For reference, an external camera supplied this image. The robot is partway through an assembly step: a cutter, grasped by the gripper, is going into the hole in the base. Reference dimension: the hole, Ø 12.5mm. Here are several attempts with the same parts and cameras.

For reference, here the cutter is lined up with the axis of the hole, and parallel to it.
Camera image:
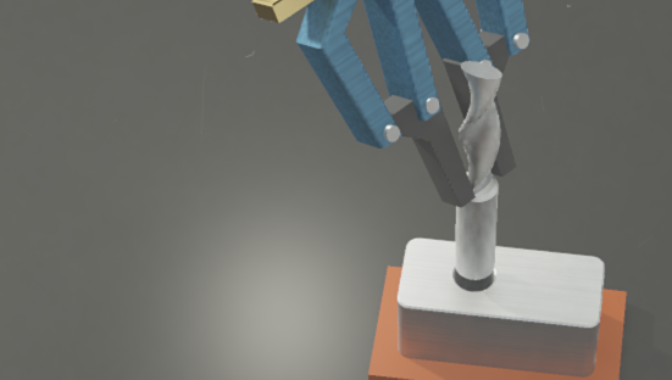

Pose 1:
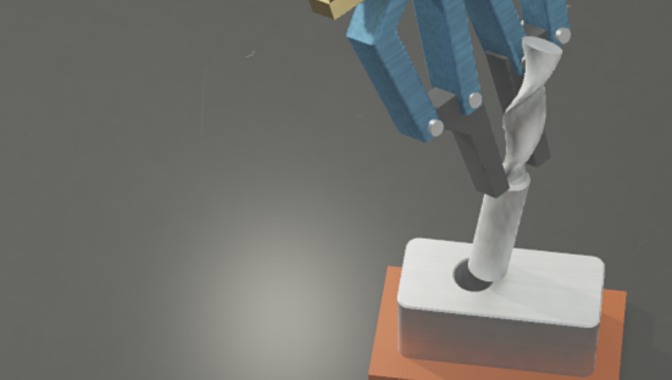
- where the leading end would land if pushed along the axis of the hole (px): [487, 272]
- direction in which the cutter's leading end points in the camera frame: [-0.16, 0.76, 0.62]
